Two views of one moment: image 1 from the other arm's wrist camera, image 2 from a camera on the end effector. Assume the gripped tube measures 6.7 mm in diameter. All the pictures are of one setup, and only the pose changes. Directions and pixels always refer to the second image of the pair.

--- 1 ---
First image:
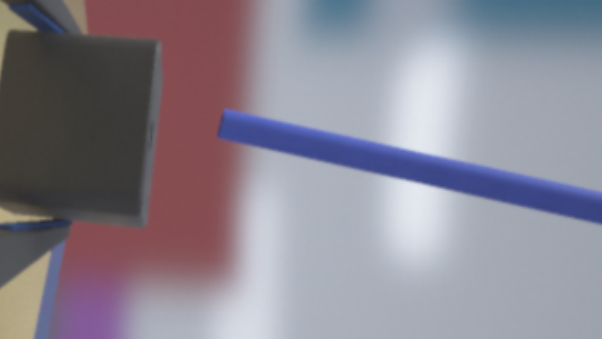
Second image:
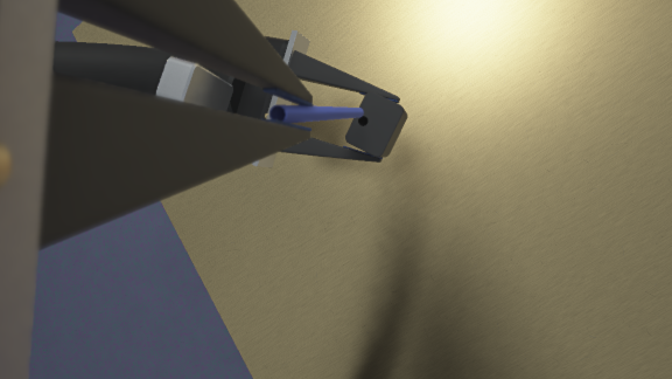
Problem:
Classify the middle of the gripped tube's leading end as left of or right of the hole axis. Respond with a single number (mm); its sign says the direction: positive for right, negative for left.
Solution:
0
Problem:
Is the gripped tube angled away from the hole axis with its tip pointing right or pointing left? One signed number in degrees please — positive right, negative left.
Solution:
1
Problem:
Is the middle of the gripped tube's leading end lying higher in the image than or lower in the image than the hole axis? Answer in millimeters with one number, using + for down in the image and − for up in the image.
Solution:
-4
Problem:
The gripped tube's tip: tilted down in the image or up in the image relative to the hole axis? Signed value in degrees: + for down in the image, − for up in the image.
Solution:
-8
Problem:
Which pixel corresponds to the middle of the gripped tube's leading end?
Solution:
[358, 112]
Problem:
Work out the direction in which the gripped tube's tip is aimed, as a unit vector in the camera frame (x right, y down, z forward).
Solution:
[0.27, -0.10, 0.96]
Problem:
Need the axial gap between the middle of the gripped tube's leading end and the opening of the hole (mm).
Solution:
15 mm

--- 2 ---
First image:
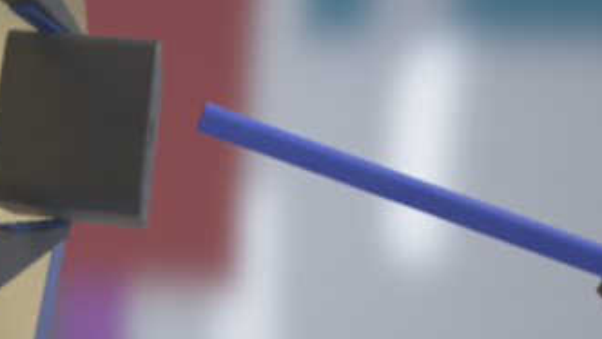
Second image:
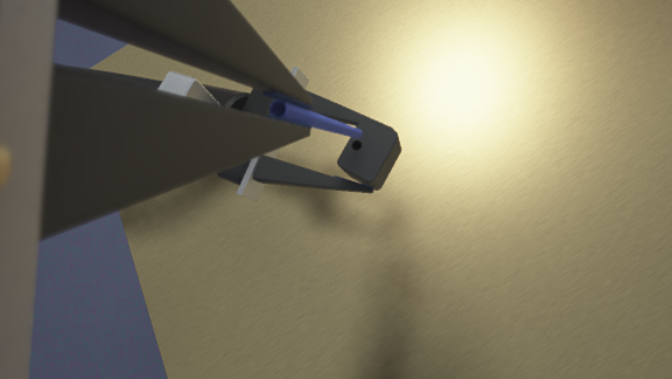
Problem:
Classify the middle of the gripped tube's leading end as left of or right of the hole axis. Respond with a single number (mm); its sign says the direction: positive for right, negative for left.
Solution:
3
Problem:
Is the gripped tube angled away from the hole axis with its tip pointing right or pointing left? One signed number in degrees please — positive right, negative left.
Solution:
3
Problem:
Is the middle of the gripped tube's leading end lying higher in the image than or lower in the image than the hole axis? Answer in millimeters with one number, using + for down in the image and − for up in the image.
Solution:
-5
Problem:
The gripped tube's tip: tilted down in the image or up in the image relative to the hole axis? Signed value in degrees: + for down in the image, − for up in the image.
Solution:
-15
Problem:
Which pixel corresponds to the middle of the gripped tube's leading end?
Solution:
[357, 133]
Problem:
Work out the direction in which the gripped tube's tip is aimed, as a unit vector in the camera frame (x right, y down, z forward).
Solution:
[0.26, 0.04, 0.96]
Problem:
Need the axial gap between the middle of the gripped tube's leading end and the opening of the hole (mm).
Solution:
11 mm

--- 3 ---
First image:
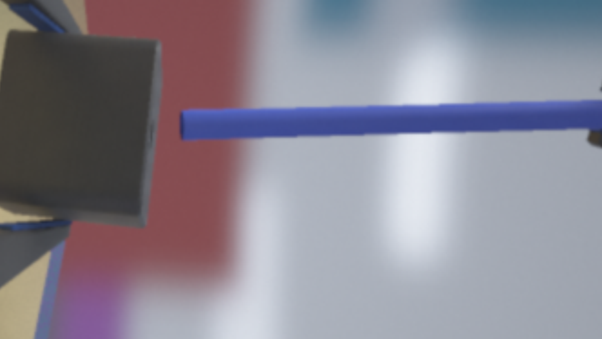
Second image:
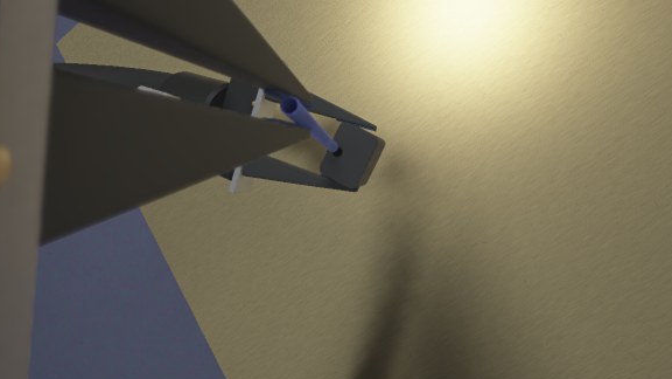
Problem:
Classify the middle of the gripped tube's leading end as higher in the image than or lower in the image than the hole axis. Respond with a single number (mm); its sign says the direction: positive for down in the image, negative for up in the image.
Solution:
-3
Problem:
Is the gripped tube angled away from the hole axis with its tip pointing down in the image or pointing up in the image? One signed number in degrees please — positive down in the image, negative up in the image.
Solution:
6
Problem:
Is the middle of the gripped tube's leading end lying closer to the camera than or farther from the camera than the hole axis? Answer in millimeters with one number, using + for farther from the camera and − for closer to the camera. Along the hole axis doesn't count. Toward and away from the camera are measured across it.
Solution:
1
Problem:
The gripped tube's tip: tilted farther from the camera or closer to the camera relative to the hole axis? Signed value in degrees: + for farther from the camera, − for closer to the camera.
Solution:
9
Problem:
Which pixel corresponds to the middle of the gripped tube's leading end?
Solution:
[333, 147]
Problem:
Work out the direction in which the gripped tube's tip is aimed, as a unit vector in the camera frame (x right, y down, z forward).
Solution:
[0.09, 0.12, 0.99]
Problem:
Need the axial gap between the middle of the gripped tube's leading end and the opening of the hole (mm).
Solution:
7 mm

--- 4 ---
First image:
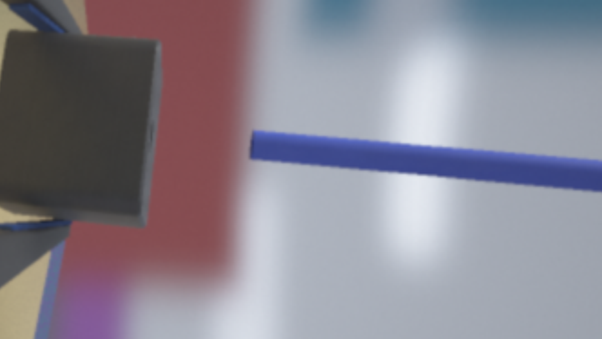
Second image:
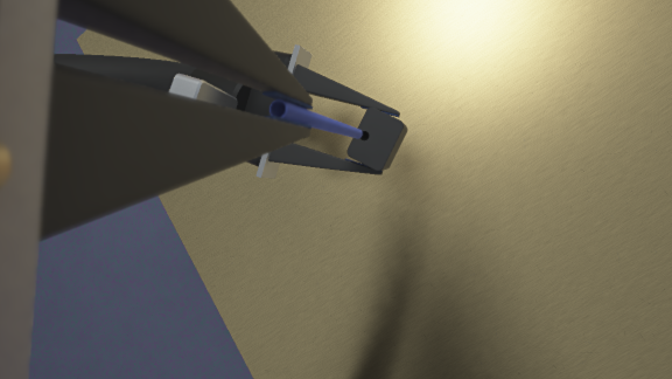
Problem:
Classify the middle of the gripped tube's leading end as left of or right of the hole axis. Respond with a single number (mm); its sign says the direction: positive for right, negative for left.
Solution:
0
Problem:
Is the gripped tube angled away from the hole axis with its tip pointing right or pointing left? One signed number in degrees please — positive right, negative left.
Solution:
0
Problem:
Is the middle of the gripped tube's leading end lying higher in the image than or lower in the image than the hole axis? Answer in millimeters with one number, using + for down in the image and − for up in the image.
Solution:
0
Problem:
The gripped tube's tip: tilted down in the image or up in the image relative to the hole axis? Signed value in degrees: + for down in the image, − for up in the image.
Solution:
0
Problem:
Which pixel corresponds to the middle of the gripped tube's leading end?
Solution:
[357, 133]
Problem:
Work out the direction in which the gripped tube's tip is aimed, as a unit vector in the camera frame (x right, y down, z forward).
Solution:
[0.26, 0.04, 0.96]
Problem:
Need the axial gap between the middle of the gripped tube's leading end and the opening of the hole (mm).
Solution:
23 mm

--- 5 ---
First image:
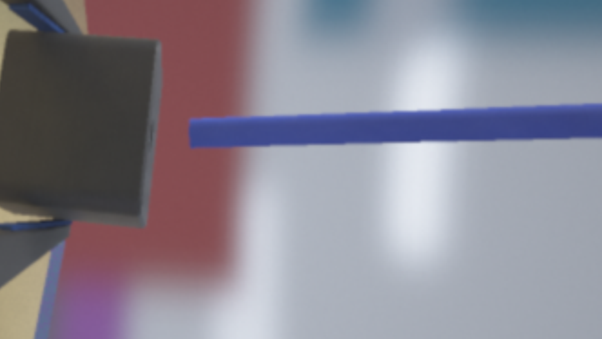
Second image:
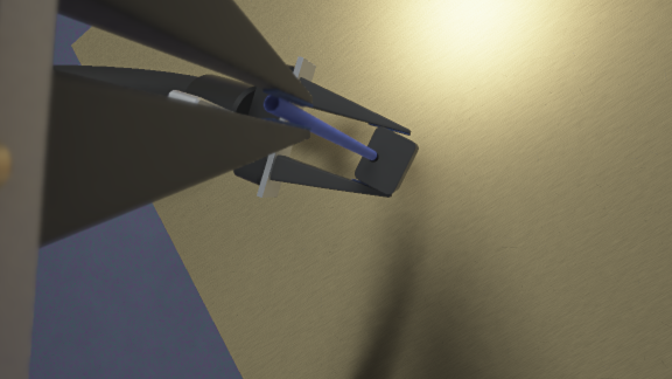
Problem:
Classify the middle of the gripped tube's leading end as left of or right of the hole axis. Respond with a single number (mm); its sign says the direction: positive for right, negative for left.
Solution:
1
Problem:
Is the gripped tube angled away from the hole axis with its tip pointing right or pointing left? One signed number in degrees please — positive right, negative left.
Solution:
6
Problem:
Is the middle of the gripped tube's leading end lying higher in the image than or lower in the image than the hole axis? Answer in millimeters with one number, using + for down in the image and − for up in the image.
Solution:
-1
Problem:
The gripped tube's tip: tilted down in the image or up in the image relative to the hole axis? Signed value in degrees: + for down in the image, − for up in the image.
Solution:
8
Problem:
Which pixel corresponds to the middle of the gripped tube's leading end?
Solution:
[372, 155]
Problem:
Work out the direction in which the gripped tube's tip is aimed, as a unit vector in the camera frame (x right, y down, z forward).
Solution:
[0.36, 0.18, 0.92]
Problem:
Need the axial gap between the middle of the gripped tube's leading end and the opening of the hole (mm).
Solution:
9 mm

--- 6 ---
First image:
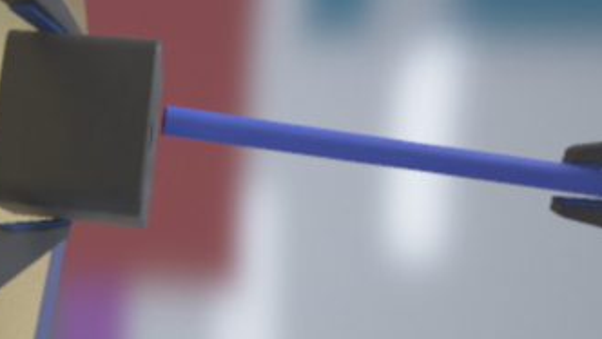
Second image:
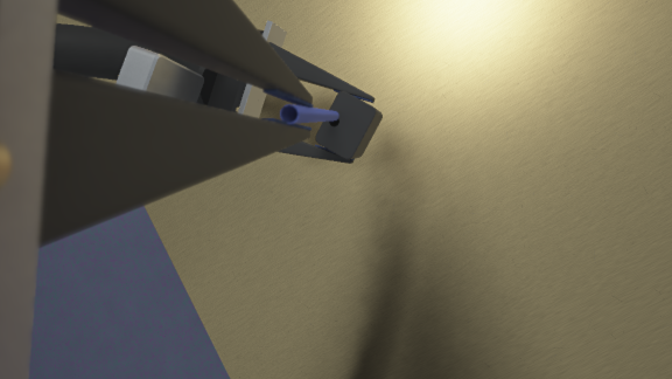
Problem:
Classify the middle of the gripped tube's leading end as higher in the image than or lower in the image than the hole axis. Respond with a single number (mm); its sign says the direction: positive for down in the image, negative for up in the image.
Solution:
-4
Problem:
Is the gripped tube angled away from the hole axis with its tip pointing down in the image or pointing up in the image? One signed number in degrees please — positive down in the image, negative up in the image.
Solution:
-2
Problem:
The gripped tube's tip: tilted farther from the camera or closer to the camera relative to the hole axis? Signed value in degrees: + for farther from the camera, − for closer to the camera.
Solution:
9
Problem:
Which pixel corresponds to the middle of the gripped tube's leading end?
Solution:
[334, 115]
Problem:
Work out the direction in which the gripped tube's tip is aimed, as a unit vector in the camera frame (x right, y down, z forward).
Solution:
[0.10, -0.08, 0.99]
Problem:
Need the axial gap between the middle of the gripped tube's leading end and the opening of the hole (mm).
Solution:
2 mm
